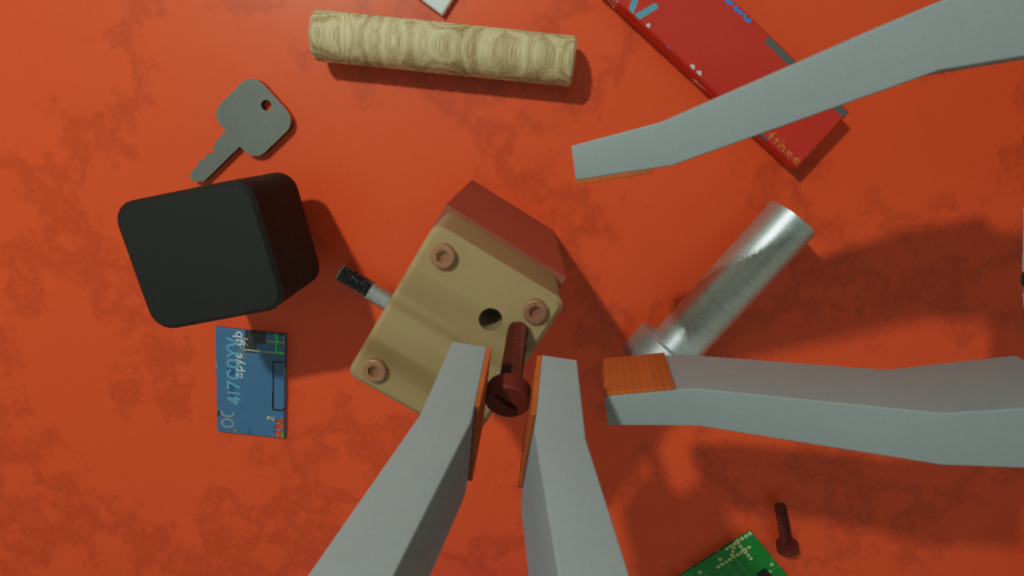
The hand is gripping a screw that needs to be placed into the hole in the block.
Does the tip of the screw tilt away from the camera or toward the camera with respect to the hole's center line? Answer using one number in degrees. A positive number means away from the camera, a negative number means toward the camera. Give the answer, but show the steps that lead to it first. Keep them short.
If it were straight, the screw would be seen about 18° from end-on
It's seen about 40° from end-on
Its back end leans 40 - 18 = 22° away from the camera, so its tip points toward the camera
Answer: -22
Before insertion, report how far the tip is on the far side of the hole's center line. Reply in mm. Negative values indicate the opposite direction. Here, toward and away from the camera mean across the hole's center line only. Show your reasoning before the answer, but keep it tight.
Tip at [518, 328], hole at [490, 319]
Gap along the axis ≈ 1.0 mm
Pushed straight in, it lands at [518, 327]
Its miss has a component of 4.9 px away from the camera
Scale that way ≈ 3.99 px/mm
Offset = 4.9 / 3.99 = 1.2 mm
Answer: 1.2
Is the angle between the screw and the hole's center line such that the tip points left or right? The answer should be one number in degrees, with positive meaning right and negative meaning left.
3
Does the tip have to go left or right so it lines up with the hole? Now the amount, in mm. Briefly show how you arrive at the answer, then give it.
Tip at [518, 328], hole at [490, 319]
Gap along the axis ≈ 1.0 mm
Pushed straight in, it lands at [518, 327]
Its miss has a component of 28.5 px right
Scale that way ≈ 4.19 px/mm
Offset = 28.5 / 4.19 = 6.8 mm
Answer: Left, 6.8 mm
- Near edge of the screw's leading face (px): [519, 320]
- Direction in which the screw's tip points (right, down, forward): [0.11, -0.59, 0.80]
